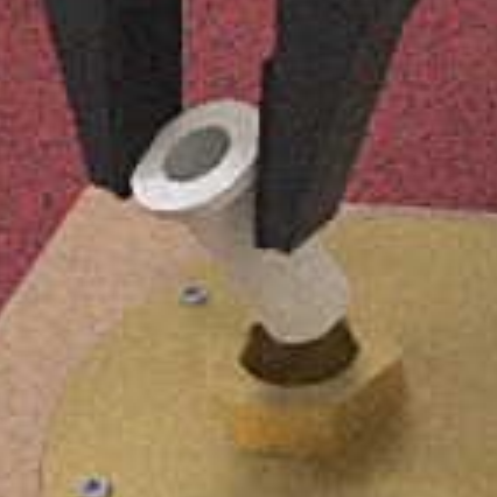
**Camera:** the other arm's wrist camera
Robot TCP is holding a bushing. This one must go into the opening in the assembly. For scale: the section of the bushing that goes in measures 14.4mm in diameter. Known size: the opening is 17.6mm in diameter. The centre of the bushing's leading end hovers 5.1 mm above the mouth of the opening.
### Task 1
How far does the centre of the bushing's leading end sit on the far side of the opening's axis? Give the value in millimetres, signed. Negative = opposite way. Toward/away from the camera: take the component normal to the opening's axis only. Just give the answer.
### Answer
+3.0

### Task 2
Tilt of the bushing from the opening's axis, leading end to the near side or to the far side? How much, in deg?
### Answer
far side, 7°

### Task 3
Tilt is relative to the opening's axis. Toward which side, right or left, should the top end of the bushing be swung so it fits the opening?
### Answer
right

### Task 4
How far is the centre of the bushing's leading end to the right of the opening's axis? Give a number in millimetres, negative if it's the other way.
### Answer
+2.2

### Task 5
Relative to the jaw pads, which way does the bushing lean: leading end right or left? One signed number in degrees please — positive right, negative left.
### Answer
+21
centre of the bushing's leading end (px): [307, 305]
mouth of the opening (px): [299, 346]
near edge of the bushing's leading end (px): [315, 338]
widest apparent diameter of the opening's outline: 114 px
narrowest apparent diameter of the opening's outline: 71 px
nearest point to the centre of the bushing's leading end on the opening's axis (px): [294, 319]
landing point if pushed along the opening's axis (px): [311, 332]
